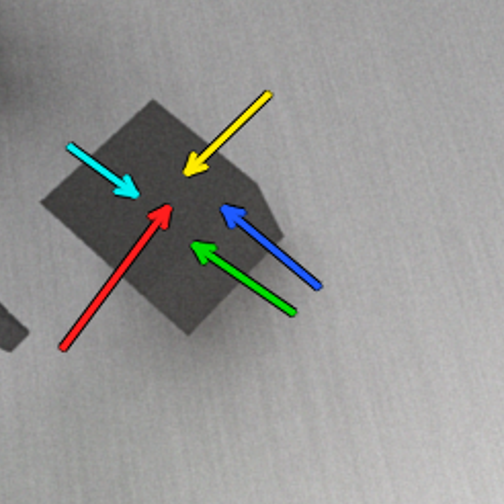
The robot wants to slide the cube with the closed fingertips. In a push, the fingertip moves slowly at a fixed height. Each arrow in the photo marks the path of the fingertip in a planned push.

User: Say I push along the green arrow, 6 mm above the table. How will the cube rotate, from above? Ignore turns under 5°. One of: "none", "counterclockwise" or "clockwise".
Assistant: none
